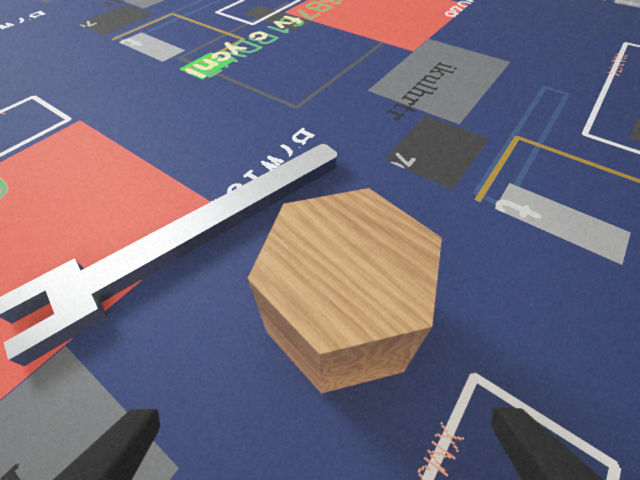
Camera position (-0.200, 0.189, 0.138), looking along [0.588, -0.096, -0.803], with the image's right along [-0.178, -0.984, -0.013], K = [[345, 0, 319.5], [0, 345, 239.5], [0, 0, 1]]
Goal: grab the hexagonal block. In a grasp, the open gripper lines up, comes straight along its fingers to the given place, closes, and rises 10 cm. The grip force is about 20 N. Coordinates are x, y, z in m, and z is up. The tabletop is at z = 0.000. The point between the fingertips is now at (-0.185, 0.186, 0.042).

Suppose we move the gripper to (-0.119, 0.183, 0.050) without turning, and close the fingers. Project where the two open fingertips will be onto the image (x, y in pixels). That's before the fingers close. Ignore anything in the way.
(178, 205) and (420, 203)

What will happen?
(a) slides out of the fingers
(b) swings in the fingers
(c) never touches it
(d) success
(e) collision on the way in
c

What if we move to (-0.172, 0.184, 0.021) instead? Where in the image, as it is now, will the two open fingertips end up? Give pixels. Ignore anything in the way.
(194, 385) and (454, 384)

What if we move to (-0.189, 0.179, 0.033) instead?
(198, 434) and (511, 433)
